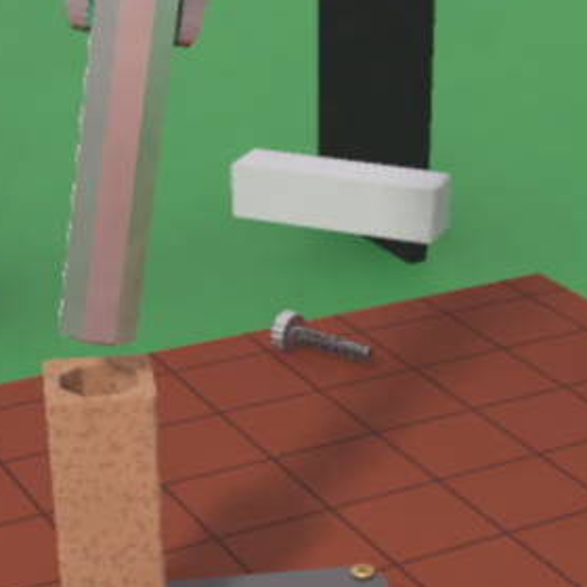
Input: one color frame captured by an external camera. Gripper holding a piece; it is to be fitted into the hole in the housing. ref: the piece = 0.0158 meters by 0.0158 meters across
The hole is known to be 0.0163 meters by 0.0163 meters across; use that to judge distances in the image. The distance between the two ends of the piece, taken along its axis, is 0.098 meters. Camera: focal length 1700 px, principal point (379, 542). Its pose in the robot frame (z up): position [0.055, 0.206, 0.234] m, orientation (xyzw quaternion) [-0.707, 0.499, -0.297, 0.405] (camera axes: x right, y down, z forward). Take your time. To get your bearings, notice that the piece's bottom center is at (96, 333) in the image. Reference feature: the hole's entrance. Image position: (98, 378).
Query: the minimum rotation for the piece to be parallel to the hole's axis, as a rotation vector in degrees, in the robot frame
[-6, -10, 0]
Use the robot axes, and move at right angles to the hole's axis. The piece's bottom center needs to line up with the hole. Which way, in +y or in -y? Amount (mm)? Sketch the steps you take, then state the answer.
Move right ≈ -0.3 mm, along [0.48, -0.88, 0.00]
Move away from the camera ≈ 3.3 mm, along [0.88, 0.48, 0.00]
y: -0.3 × -0.88 + 3.3 × 0.48 = 1.8 mm
Answer: +y, 1.8 mm
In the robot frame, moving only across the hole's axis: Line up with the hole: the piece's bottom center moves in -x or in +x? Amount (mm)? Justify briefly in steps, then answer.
Move right ≈ -0.3 mm, along [0.48, -0.88, 0.00]
Move away from the camera ≈ 3.3 mm, along [0.88, 0.48, 0.00]
x: -0.3 × 0.48 + 3.3 × 0.88 = 2.8 mm
Answer: +x, 2.8 mm
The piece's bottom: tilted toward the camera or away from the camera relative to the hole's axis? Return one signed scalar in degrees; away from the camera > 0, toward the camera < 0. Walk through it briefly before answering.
If it were straight, the piece would be seen about 67° from end-on
It's seen about 73° from end-on
Its upper end leans 73 - 67 = 6° away from the camera, so its bottom points toward the camera
Answer: -6
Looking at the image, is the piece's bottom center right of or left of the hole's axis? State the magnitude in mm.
right, 0.3 mm
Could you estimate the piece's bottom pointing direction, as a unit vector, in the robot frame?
[-0.17, 0.11, -0.98]
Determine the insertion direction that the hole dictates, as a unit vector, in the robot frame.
[0.00, 0.00, -1.00]
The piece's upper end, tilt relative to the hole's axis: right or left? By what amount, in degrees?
right, 10°
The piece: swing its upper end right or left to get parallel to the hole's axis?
left
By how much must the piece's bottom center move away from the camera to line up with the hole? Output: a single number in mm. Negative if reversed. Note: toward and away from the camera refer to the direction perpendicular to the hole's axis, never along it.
+3.3
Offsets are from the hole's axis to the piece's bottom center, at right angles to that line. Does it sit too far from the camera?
No.
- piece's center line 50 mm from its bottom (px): (125, 91)
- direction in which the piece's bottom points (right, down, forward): [-0.17, 0.91, 0.37]
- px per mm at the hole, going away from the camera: 1.9
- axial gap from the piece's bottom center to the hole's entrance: 11.7 mm
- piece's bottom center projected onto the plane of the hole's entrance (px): (100, 385)
